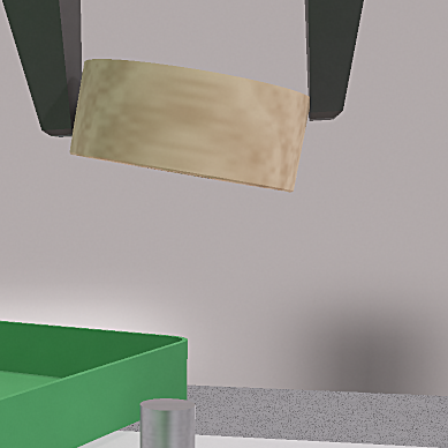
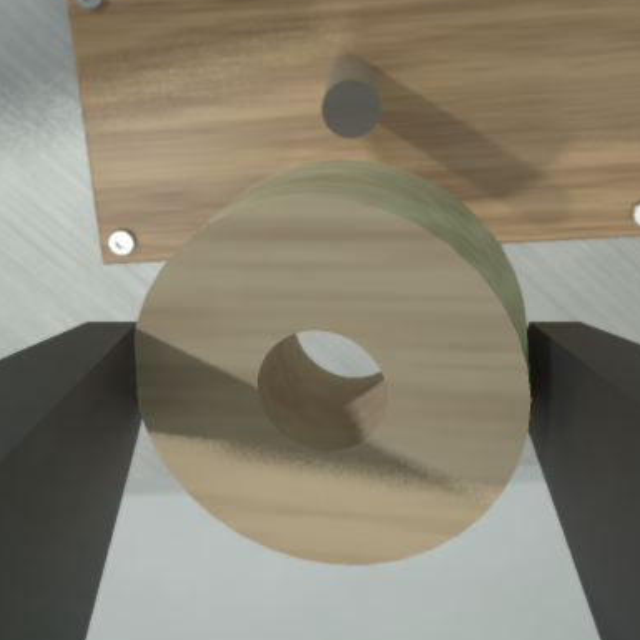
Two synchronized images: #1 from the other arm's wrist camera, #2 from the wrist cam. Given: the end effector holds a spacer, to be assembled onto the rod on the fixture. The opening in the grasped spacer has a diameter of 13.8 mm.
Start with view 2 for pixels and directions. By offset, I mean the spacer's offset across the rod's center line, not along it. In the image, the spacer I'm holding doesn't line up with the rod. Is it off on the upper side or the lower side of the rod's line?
lower
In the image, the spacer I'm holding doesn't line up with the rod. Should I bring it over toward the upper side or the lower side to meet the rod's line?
upper
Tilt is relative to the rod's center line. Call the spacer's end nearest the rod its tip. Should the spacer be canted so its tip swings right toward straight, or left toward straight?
Left
